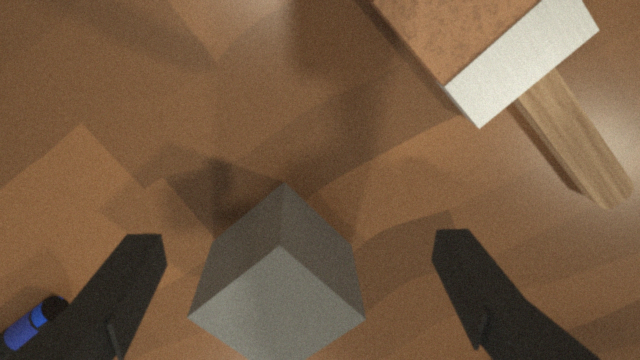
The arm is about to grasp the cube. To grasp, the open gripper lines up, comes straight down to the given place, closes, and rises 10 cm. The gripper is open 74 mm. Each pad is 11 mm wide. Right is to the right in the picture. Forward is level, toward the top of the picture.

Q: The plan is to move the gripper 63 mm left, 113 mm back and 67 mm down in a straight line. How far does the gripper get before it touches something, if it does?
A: About 70 mm
